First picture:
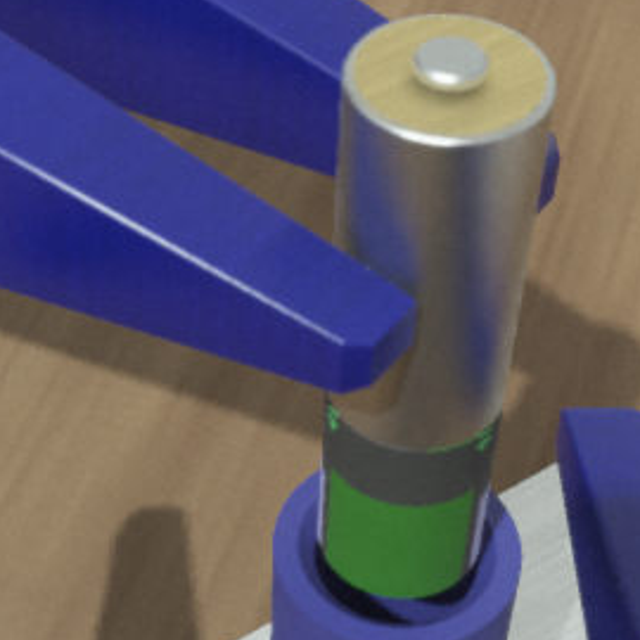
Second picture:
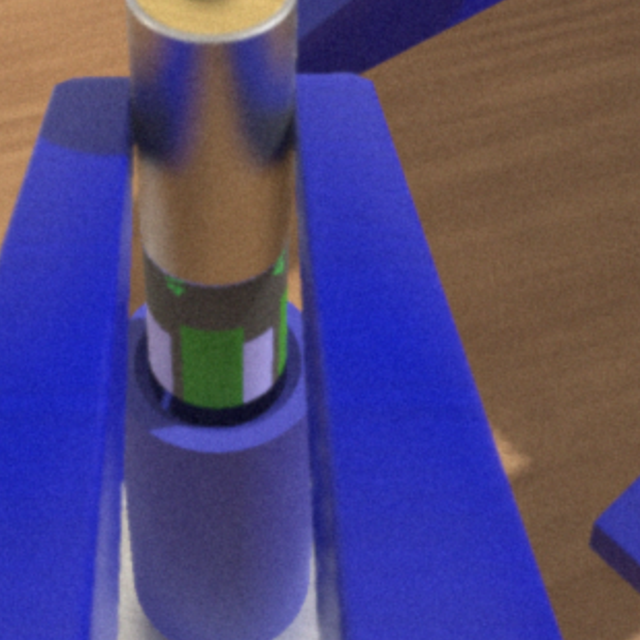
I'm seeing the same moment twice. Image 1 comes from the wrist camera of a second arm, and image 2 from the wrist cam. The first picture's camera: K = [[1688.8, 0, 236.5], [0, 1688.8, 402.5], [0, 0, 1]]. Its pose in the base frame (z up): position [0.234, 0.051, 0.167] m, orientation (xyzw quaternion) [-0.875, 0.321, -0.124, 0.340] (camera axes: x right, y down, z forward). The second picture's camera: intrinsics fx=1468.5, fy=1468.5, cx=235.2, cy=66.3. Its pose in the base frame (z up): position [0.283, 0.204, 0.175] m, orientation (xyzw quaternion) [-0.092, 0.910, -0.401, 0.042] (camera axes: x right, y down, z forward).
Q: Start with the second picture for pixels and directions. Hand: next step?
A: It's lined up and straight, so guide it straight in.
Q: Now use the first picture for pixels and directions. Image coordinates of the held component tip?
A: [398, 535]
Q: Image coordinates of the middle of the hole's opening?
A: [397, 545]
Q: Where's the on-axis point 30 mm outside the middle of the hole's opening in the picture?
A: [424, 303]
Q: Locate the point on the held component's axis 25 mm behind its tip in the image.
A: [420, 336]
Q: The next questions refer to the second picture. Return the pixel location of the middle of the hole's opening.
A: [217, 360]
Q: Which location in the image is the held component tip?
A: [217, 352]
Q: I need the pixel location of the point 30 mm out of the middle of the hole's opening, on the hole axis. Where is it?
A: [214, 163]
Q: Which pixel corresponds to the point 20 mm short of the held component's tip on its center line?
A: [215, 225]
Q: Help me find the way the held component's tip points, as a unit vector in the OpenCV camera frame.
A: [0.00, 0.74, 0.67]
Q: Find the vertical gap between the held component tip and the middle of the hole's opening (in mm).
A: 1.5 mm
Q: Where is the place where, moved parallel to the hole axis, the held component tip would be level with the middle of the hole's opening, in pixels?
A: [217, 360]
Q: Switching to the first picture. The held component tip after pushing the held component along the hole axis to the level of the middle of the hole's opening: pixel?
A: [397, 545]
